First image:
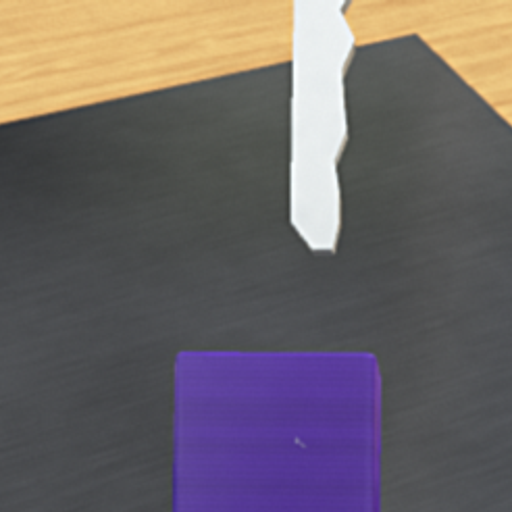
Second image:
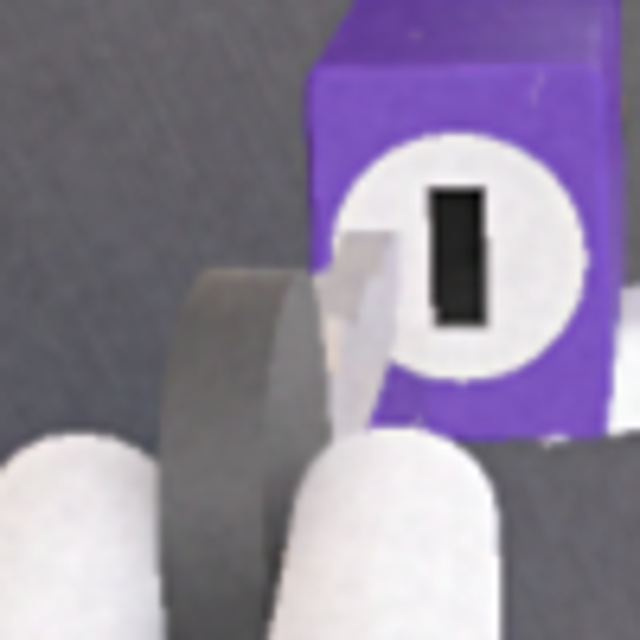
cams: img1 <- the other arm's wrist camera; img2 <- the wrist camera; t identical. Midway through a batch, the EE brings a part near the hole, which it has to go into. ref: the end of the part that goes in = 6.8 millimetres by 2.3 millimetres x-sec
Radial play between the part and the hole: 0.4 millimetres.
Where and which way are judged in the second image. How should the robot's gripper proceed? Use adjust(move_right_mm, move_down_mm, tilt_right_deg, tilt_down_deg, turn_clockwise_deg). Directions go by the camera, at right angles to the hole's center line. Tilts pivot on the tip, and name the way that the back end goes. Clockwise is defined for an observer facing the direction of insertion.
adjust(2.9, 3.5, 0, 0, 0)
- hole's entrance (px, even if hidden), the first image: [284, 365]
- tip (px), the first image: [323, 251]
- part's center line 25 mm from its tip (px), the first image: [326, 22]
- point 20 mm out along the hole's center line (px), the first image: [287, 175]
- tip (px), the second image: [375, 251]
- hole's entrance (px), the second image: [458, 258]
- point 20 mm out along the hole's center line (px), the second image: [426, 368]
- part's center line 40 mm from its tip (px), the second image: [259, 538]
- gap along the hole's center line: 13 mm
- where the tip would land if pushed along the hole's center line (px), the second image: [400, 189]
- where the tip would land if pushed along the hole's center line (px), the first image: [321, 370]
